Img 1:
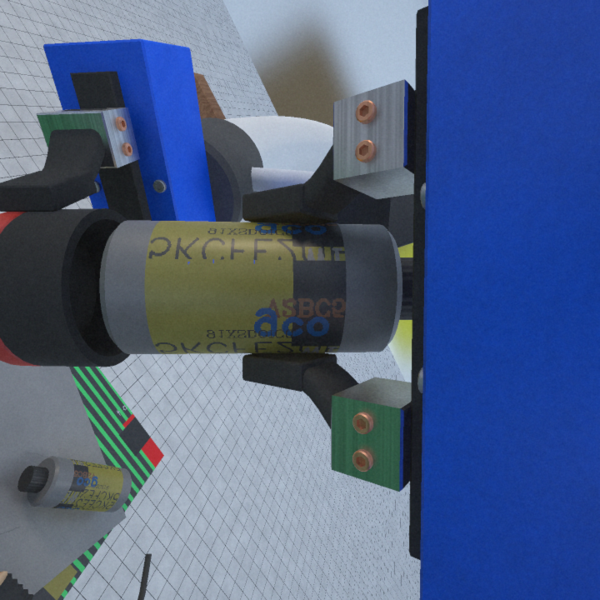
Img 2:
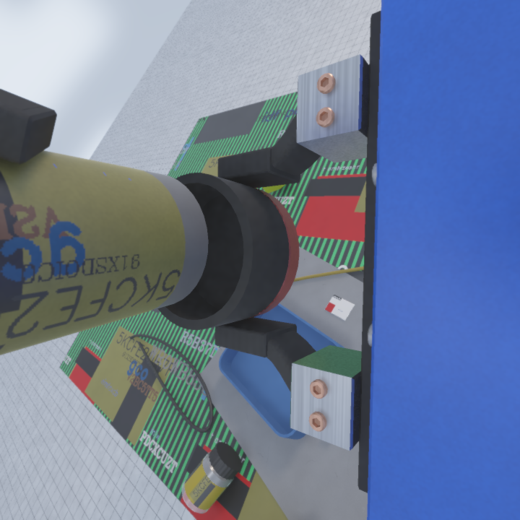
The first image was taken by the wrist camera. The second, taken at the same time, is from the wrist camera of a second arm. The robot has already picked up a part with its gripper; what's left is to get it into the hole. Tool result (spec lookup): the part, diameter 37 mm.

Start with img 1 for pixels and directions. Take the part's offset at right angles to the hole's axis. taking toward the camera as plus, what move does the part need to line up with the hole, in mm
-6.0 mm
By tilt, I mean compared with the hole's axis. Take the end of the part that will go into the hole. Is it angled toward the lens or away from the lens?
Toward the lens
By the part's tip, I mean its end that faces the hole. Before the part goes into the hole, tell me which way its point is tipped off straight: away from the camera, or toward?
Toward
